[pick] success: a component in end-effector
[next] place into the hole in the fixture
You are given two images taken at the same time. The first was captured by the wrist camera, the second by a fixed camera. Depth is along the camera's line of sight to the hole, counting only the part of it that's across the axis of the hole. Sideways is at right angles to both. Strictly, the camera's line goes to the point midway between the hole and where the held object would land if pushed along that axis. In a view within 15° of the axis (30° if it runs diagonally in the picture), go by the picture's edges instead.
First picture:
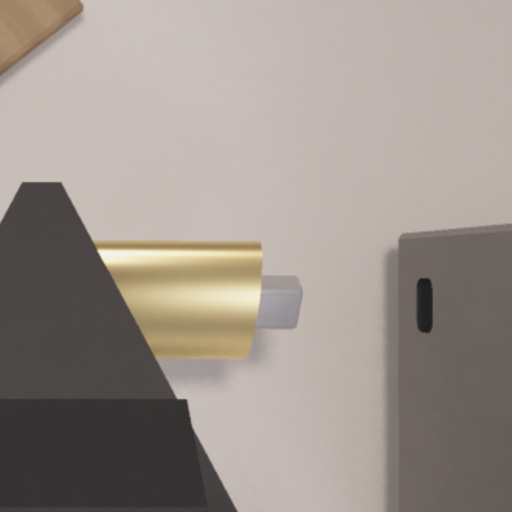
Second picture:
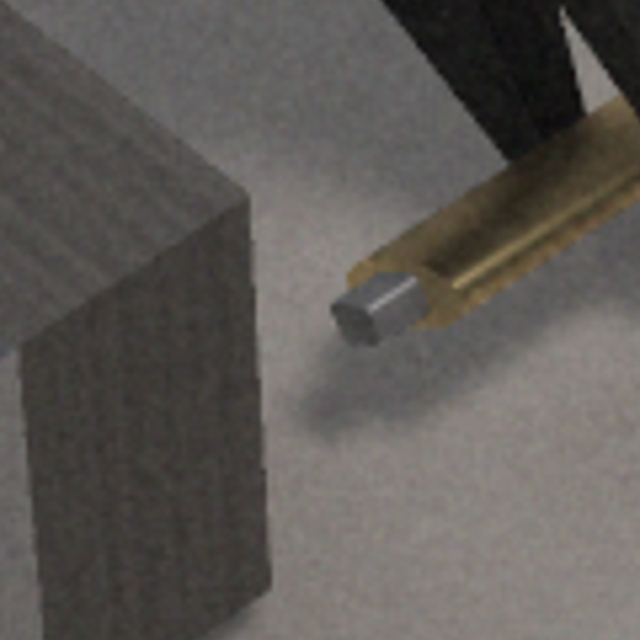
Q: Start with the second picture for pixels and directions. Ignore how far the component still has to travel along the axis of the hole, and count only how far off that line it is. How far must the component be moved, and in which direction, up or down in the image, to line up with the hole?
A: 1.2 mm down

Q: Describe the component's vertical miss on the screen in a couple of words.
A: Too far up

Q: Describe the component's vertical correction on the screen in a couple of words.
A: Move it down

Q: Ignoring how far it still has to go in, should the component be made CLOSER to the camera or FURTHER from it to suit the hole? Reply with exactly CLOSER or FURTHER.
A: FURTHER
